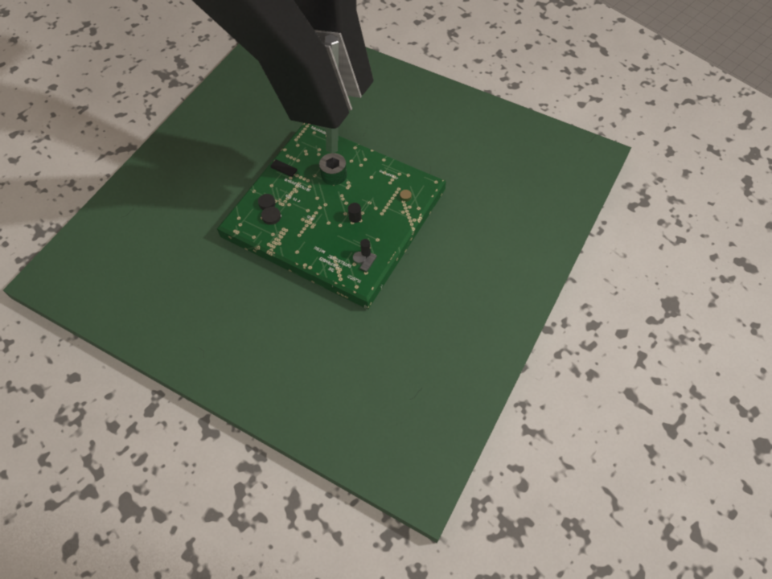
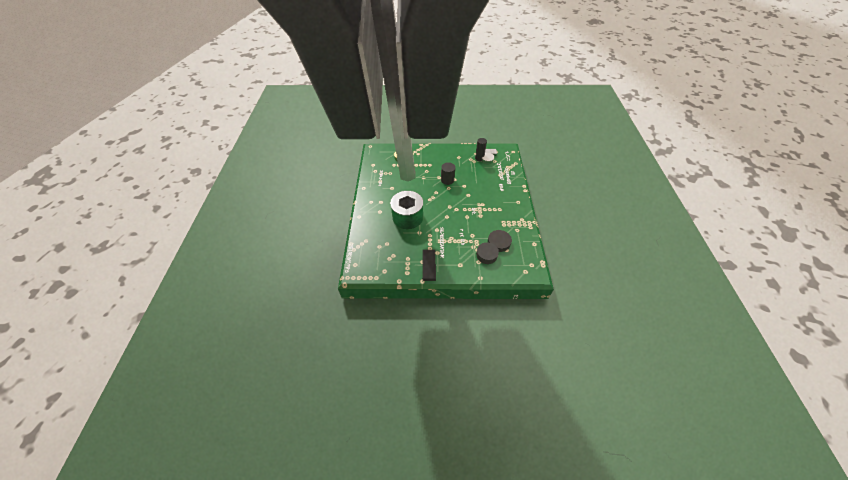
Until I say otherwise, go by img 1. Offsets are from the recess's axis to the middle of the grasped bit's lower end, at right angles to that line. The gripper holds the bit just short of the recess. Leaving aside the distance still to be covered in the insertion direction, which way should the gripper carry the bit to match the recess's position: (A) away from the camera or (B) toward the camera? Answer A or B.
A

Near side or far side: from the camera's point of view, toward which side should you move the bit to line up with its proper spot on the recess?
Far side

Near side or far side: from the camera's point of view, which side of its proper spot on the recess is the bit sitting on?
Near side

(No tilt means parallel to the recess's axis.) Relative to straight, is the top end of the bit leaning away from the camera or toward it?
It leans 2 degrees away from the camera.

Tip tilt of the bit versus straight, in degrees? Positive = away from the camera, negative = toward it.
-2°

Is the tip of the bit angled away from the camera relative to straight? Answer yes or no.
no

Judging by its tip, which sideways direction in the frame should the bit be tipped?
Right

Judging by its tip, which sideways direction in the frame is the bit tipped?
Left
